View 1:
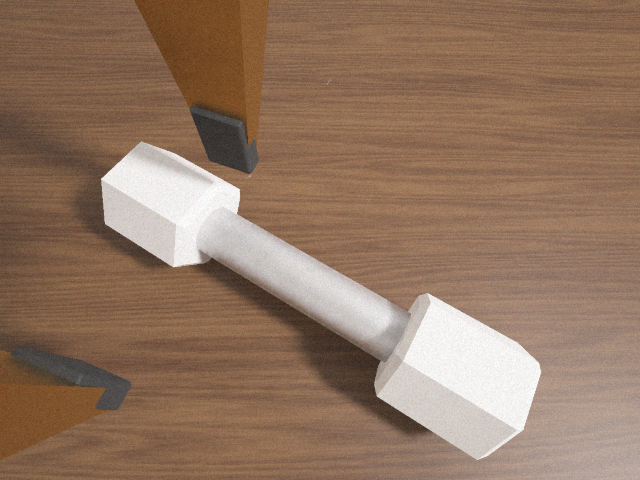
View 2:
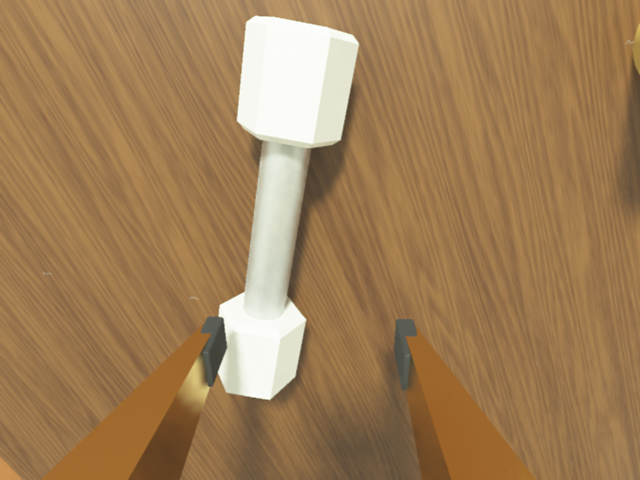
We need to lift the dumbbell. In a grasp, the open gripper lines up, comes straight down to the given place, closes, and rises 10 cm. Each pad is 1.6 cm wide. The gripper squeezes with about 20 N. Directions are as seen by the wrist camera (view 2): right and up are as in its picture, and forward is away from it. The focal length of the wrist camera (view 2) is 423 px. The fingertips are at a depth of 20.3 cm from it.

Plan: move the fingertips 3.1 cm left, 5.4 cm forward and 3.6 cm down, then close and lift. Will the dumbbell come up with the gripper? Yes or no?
No
